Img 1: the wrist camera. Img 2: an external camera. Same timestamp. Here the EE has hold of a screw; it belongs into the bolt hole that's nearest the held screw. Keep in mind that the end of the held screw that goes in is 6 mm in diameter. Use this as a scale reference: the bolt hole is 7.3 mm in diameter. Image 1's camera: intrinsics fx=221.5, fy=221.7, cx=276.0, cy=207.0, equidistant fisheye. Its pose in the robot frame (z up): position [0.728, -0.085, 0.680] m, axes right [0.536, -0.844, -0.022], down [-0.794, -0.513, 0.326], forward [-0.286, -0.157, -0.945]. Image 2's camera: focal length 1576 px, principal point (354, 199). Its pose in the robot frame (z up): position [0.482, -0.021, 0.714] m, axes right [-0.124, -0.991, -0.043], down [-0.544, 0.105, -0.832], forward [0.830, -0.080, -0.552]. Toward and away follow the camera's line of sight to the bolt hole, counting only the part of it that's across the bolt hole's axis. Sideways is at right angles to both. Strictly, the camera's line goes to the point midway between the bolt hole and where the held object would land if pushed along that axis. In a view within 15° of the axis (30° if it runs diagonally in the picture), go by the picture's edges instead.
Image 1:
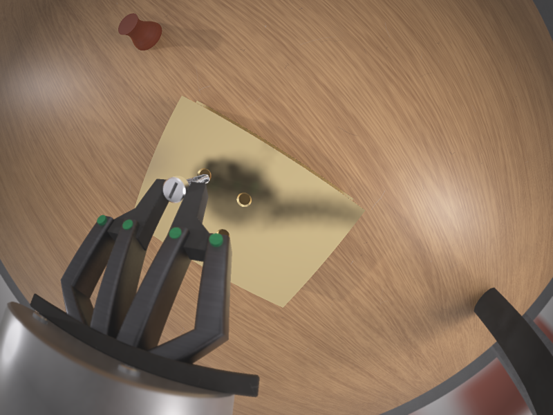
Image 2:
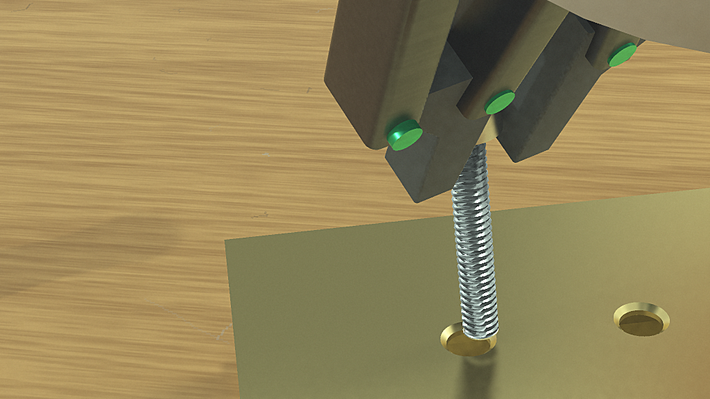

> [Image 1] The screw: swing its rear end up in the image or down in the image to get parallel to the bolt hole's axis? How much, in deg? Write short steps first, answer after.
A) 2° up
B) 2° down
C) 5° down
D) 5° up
Tip at (205, 178)
30 mm back along its center line: (184, 186)
If it were straight, that would be at (185, 191)
The difference has a component of 5.0 px up in the image
At about 2.05 px/mm, that's 5.0 / 2.05 = 2.4 mm
Its rear end leans asin(2.4 / 30) = 5° that way, so its tip points down in the image
Final answer: C
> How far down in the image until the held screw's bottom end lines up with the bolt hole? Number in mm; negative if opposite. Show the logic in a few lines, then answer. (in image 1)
Tip at (205, 178), bolt hole at (204, 175)
Gap along the axis ≈ 2.0 mm
Pushed straight in, it lands at (206, 178)
Its miss has a component of 3.3 px down in the image
Scale that way ≈ 1.61 px/mm
Offset = 3.3 / 1.61 = 2.0 mm
Final answer: -2.0
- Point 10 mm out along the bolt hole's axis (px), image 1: (198, 178)
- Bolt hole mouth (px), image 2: (468, 338)
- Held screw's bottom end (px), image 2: (480, 330)
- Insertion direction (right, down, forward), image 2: [0.04, 0.83, 0.55]
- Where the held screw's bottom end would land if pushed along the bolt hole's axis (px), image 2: (480, 340)
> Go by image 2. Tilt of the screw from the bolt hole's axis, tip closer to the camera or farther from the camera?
Closer
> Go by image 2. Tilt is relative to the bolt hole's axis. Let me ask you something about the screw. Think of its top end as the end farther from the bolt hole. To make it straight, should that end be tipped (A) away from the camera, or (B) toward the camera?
B
